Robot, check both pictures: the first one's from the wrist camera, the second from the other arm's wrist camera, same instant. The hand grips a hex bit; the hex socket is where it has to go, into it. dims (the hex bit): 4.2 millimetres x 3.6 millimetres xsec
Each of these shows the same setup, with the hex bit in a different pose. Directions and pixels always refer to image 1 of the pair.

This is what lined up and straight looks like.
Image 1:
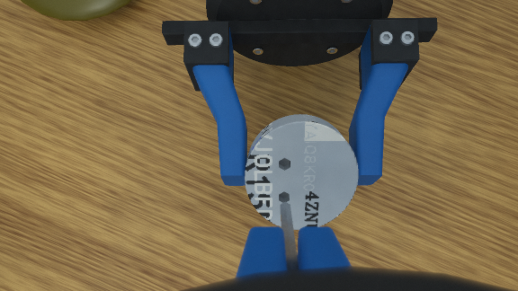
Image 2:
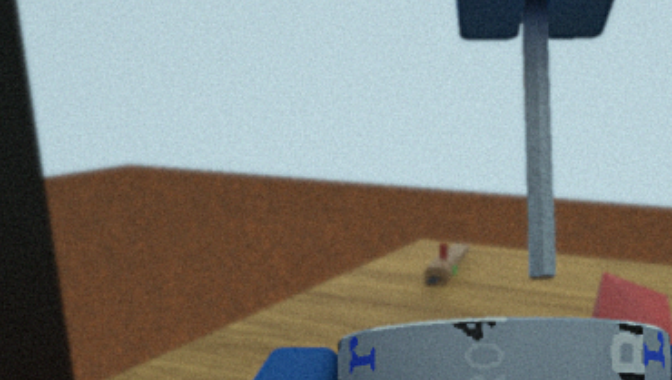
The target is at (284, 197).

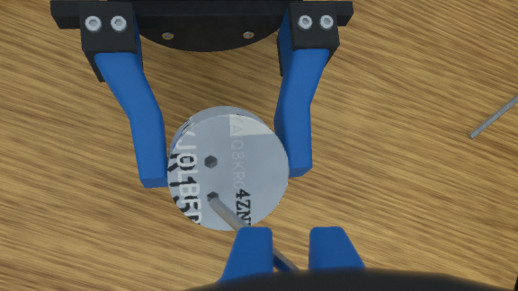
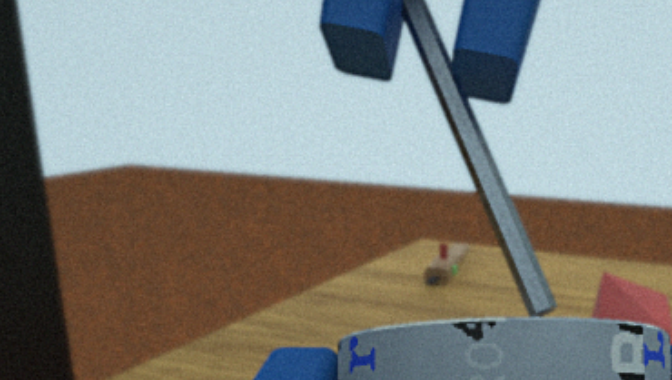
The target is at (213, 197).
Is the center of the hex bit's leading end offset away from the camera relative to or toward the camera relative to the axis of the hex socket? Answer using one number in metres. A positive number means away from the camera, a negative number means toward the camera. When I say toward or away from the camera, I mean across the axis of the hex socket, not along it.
0.0000
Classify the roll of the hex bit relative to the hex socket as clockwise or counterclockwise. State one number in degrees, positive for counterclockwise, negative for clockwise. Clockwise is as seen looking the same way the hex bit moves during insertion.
+22
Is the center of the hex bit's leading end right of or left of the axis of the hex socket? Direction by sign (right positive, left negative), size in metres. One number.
-0.0001
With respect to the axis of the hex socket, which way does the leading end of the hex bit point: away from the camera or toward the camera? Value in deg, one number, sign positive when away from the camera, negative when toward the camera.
-7
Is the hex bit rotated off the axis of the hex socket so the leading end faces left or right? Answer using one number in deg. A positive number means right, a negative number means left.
-20
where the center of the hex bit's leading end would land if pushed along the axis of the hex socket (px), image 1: (212, 197)
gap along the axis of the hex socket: 0.0046 m

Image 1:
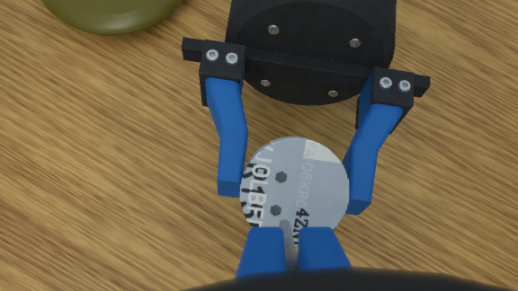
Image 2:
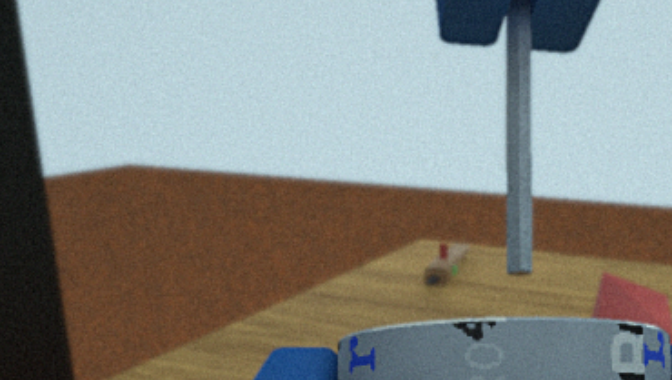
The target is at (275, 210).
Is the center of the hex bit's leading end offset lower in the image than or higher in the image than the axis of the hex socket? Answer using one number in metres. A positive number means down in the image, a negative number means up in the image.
+0.0027
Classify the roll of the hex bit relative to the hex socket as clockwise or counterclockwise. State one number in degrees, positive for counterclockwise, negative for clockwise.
-2
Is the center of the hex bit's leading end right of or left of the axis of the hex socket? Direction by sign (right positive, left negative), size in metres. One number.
+0.0027
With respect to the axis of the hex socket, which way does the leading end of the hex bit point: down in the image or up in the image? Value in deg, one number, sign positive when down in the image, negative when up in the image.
0
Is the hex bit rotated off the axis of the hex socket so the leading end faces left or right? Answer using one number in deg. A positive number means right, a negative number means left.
+1
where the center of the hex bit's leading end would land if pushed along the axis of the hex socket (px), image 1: (282, 217)
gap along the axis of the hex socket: 0.0108 m

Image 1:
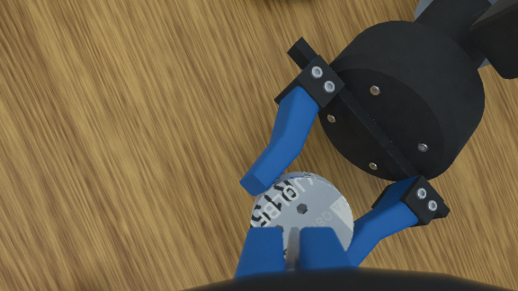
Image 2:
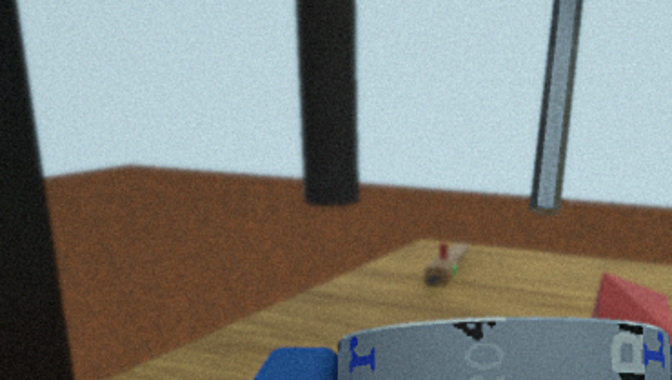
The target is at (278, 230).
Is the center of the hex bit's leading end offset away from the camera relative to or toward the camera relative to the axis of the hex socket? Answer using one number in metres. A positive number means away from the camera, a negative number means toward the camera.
-0.0036
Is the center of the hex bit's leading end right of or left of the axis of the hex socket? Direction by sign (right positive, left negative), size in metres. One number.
+0.0061
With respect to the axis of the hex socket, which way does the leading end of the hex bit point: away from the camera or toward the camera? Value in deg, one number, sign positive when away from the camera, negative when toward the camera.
+7
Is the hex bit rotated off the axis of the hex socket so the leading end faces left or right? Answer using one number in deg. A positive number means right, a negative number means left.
+4
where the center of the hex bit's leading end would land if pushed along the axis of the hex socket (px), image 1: (291, 219)
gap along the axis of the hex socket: 0.0172 m

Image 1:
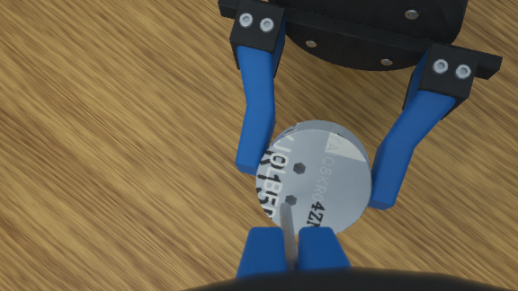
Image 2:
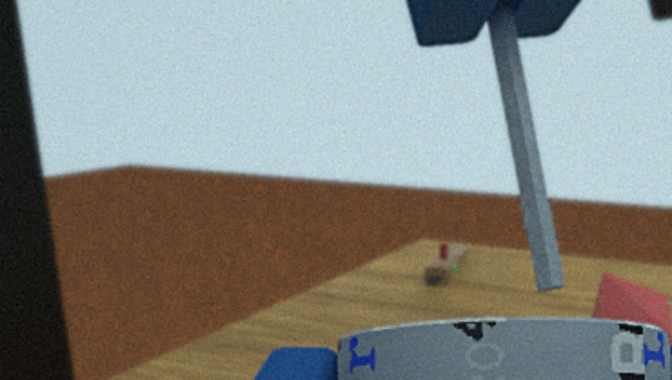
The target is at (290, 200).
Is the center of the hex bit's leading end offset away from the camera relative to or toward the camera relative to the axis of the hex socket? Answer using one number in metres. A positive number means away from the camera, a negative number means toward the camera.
-0.0004
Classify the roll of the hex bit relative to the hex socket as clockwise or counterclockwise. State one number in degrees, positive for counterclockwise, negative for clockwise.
-1
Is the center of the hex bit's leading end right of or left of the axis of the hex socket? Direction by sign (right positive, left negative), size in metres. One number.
-0.0012
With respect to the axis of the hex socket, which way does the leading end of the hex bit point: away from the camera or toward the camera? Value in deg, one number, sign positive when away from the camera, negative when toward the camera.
+5
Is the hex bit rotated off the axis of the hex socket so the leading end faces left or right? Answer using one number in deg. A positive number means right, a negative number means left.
-9
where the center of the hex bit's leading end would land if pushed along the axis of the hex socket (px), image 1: (288, 198)
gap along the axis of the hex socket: 0.0079 m
